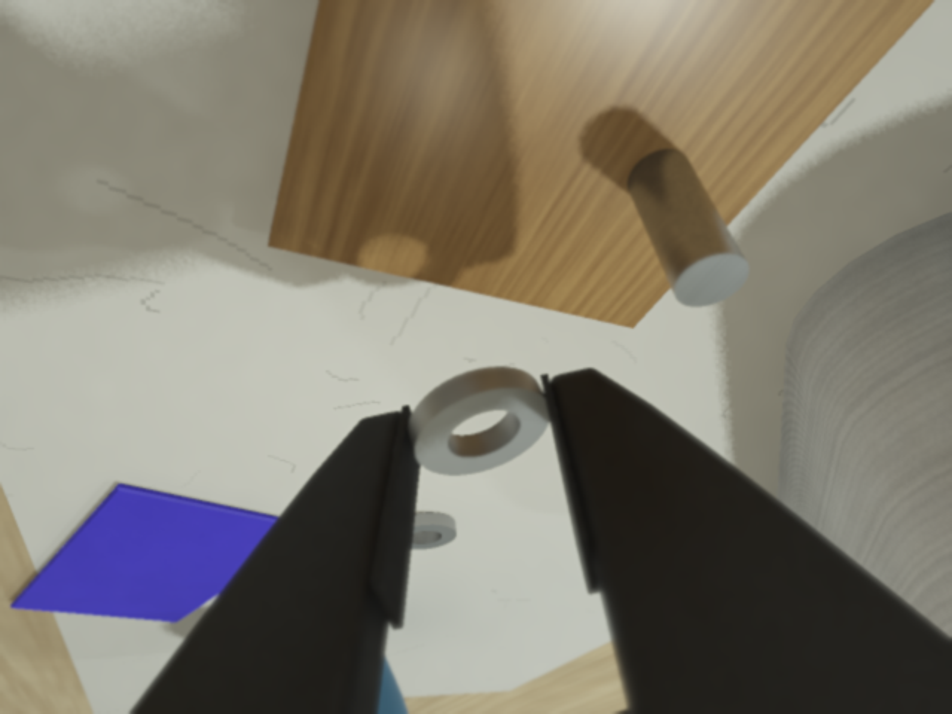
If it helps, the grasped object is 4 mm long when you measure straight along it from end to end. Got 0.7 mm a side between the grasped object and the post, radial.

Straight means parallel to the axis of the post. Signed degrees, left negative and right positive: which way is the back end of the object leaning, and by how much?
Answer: +11.4°
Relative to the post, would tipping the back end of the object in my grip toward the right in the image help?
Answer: No
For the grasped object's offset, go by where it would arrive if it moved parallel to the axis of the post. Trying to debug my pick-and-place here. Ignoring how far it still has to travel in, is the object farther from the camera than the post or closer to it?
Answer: Farther
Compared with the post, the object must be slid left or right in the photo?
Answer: Right
